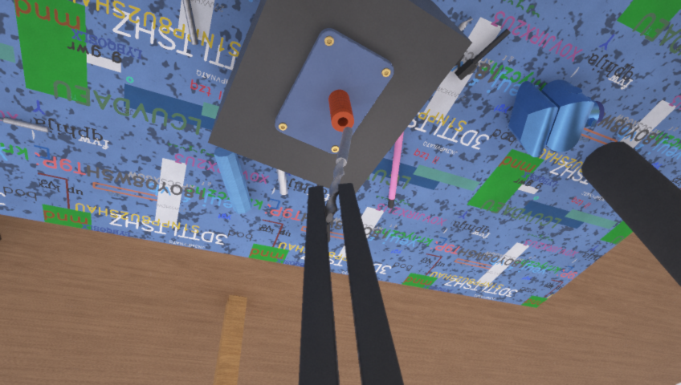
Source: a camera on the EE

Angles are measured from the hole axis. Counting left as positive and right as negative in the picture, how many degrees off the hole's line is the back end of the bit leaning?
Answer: 11°
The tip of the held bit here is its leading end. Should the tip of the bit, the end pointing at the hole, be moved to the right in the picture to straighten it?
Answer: No
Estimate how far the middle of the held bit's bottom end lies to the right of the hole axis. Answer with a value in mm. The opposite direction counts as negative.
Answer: 2.0
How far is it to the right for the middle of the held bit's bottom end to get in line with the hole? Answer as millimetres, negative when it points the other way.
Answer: -2.0
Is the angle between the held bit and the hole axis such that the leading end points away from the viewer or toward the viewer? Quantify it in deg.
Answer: away, 6°
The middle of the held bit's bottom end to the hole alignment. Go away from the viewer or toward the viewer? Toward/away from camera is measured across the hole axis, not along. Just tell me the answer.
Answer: away
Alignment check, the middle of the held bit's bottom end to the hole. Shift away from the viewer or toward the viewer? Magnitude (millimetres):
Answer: away, 2.2 mm
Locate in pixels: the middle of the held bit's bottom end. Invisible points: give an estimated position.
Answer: (348, 130)
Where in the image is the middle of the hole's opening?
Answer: (342, 121)
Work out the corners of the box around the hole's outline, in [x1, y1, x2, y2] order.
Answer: [337, 117, 348, 126]
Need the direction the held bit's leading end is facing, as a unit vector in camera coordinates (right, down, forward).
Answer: [0.12, -0.60, 0.79]
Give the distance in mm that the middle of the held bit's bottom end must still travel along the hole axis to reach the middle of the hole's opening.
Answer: 13.7 mm
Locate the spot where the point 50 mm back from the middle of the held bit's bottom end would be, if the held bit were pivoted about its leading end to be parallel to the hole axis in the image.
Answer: (359, 189)
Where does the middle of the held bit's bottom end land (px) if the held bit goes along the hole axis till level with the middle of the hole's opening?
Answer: (345, 117)
